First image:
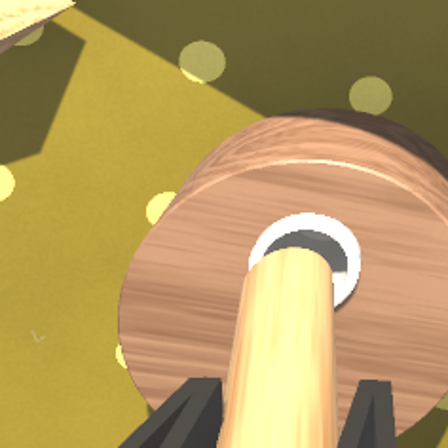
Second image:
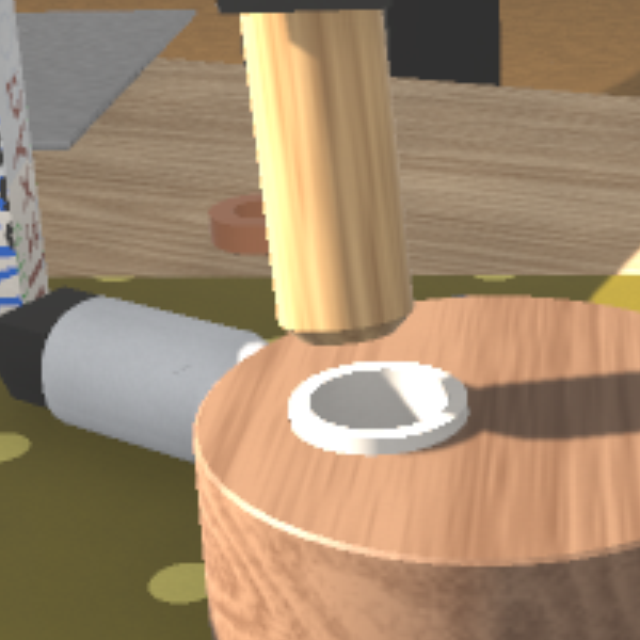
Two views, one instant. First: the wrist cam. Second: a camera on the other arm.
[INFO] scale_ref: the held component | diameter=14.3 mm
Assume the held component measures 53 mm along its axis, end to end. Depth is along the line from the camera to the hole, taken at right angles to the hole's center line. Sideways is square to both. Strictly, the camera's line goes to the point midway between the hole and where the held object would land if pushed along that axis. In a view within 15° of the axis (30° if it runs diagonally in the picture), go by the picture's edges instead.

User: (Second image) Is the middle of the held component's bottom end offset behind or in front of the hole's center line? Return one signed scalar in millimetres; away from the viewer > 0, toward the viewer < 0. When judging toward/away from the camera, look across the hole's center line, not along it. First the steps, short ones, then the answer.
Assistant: The second image: tip at (348, 332), hole at (378, 398)
The first image: tip at (288, 281), hole at (304, 267)
Let g be the gap along the axis, d the offset away from the second image's camera, and s the offset to the right in the second image
s ≈ -2.8 mm
In the second image it looks 6.9 mm out along the axis: 0.9 g + 0.43 d = 6.9
In the first image it looks -1.8 mm across the axis (right is positive): 0.98 d + 0.2 s = -1.8
Solving: g = 8.3 mm, d = -1.3 mm
So: -1.3
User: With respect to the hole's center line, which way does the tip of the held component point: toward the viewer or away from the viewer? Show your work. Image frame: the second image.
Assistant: If it were straight, the held component would be seen about 67° from end-on
It's seen about 77° from end-on
Its back end leans 77 - 67 = 10° away from the viewer, so its tip points toward the viewer
So: toward
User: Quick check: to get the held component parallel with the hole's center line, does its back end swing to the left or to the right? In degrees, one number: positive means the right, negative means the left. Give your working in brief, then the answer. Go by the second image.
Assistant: Tip at (348, 332)
30 mm back along its center line: (315, 44)
If it were straight, that would be at (334, 50)
The difference has a component of 19.0 px to the left
At about 10.08 px/mm, that's 19.0 / 10.08 = 1.9 mm
Its back end leans asin(1.9 / 30) = 4° that way, so its tip points to the right
So: 4
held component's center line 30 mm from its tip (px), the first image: (280, 405)
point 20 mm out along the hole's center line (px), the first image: (278, 344)
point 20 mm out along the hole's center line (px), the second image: (370, 221)
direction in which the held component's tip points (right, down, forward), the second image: [0.10, 0.98, 0.18]
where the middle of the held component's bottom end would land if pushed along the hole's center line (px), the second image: (352, 404)
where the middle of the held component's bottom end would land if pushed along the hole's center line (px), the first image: (299, 253)
